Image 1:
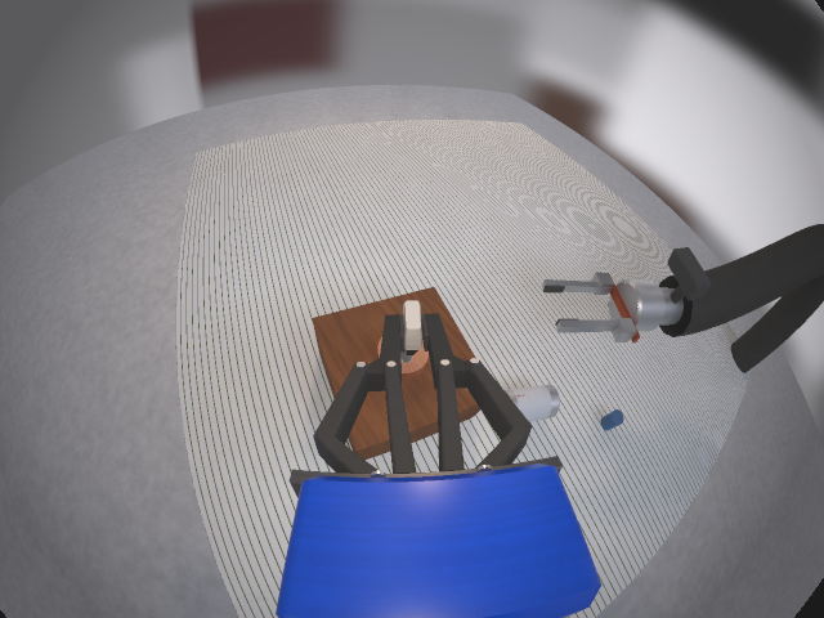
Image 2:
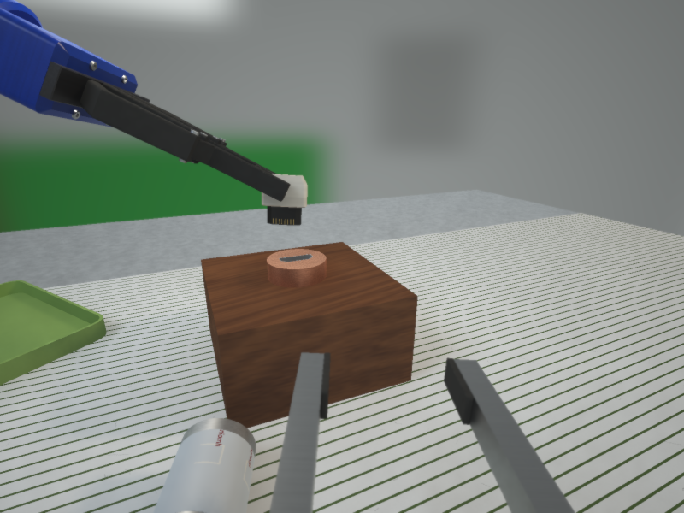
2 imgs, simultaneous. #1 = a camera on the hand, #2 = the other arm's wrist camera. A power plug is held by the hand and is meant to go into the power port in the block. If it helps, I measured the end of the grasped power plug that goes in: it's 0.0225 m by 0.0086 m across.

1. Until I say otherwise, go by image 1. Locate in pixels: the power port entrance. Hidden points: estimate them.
(403, 349)
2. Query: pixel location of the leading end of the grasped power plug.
(411, 341)
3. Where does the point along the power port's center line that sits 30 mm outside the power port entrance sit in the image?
(408, 329)
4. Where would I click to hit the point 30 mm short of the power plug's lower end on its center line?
(412, 316)
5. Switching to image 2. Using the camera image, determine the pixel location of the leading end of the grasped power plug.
(284, 224)
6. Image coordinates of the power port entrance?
(296, 258)
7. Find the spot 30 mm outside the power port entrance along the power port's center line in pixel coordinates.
(295, 216)
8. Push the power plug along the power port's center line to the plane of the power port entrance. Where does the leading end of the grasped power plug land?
(285, 259)
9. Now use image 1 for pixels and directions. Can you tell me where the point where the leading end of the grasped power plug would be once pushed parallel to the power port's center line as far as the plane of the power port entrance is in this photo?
(407, 358)
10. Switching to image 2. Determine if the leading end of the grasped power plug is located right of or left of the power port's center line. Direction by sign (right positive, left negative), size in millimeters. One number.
-7.6
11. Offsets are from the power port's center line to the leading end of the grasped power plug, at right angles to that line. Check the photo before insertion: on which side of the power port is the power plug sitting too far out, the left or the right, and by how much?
The left, 7.6 mm
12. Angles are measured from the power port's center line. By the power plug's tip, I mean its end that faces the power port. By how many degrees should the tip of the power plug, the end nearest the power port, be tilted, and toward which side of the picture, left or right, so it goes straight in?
4° to the right
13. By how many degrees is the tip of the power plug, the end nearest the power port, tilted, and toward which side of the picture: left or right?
4° to the left
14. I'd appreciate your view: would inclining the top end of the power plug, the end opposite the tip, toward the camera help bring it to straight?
Yes
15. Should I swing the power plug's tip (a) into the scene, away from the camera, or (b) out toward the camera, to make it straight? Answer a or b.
a
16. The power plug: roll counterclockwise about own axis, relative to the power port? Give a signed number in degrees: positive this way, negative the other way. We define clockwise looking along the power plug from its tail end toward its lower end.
-22
